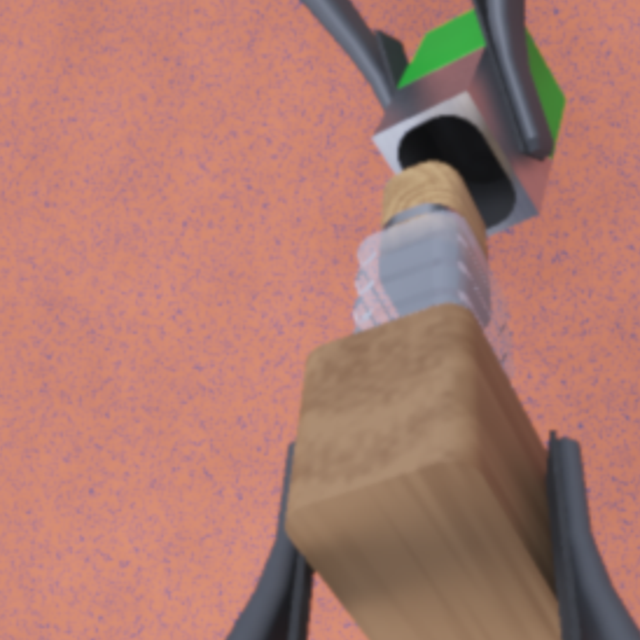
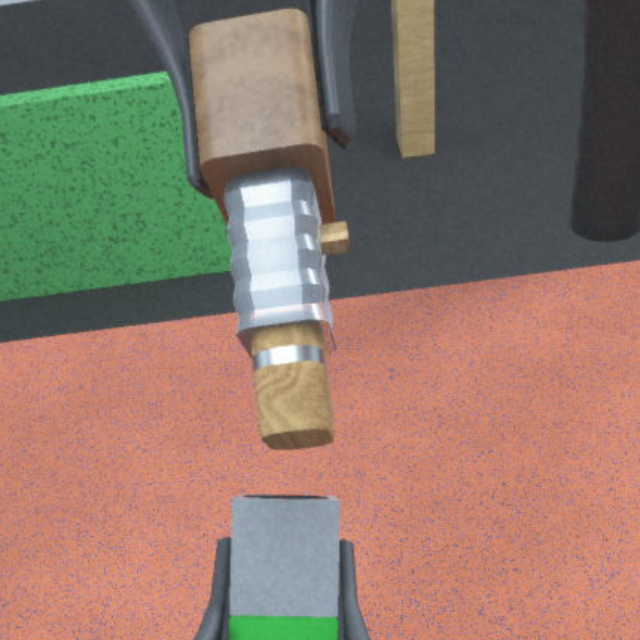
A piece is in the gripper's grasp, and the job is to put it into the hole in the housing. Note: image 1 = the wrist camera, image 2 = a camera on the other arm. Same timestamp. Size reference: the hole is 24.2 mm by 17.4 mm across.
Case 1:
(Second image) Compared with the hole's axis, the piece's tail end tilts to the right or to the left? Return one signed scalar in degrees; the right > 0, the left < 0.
-7
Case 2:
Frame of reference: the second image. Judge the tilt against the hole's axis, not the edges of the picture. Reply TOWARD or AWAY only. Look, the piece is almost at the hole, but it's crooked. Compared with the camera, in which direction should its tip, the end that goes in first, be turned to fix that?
AWAY
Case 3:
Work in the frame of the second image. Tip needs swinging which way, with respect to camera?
Away from the camera.
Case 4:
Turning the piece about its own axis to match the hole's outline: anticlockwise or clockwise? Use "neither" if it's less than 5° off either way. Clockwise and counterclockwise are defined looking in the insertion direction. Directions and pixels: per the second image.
anticlockwise
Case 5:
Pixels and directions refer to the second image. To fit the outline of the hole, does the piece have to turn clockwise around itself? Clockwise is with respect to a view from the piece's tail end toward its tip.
no
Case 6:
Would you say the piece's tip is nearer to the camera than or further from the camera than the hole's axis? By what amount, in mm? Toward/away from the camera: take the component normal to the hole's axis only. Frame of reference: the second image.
0 mm
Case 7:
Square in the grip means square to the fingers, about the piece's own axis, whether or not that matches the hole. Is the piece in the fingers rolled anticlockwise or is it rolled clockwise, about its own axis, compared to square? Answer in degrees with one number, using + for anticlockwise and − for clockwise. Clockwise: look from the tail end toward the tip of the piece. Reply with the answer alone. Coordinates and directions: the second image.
24
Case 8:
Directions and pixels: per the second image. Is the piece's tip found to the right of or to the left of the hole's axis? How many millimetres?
2 mm right
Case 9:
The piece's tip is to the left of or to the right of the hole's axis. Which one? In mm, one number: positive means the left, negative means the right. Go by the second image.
-2
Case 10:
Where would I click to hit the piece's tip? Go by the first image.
[435, 213]
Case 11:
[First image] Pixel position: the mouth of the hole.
[456, 176]
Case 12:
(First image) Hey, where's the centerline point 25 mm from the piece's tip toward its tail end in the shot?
[435, 299]
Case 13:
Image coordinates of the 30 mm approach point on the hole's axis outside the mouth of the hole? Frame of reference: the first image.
[425, 260]
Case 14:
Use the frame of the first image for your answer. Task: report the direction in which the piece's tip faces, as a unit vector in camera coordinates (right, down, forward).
[-0.03, -0.62, 0.78]
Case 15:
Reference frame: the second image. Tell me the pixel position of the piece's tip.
[298, 440]
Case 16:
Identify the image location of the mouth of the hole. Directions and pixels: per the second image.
[286, 496]
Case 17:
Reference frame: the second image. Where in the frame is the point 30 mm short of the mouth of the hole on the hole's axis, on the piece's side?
[289, 350]
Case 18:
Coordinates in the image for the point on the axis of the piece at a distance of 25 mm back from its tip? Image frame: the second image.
[286, 324]
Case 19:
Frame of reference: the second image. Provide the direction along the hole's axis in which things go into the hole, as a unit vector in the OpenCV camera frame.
[-0.02, 1.00, -0.01]
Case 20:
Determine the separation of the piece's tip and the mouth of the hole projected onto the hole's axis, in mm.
12
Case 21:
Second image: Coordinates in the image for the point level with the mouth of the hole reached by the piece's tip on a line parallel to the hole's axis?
[297, 496]
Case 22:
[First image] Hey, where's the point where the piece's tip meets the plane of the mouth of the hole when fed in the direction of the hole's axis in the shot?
[446, 182]
